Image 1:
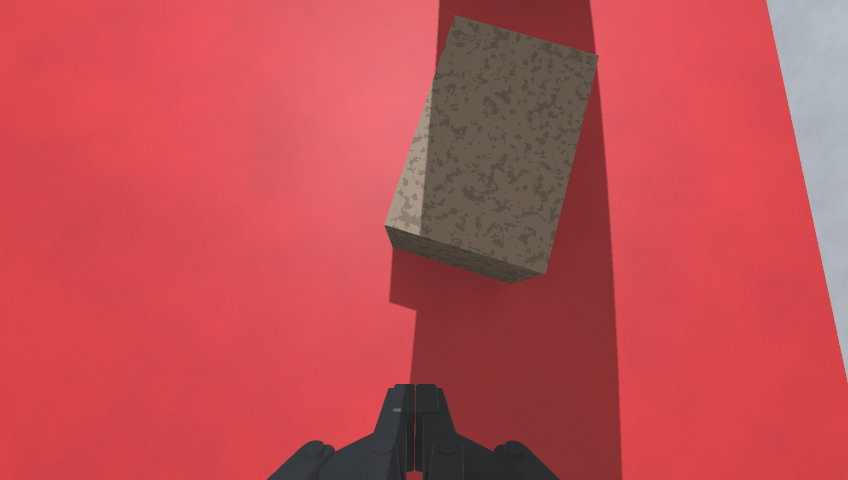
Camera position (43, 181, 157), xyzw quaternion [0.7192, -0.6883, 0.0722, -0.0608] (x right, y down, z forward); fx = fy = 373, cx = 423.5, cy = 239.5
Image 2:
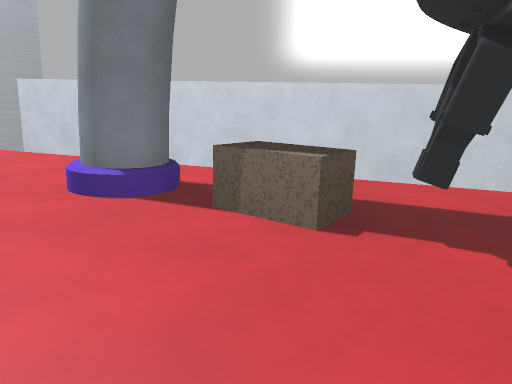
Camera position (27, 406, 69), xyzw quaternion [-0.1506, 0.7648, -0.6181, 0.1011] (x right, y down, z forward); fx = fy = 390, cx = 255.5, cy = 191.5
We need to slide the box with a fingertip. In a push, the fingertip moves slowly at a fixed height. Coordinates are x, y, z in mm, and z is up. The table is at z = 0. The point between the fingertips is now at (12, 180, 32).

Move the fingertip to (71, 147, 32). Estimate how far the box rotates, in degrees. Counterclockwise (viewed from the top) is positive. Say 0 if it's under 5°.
17

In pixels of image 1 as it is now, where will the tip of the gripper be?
(521, 231)

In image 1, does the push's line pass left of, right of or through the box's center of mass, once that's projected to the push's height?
Right of it
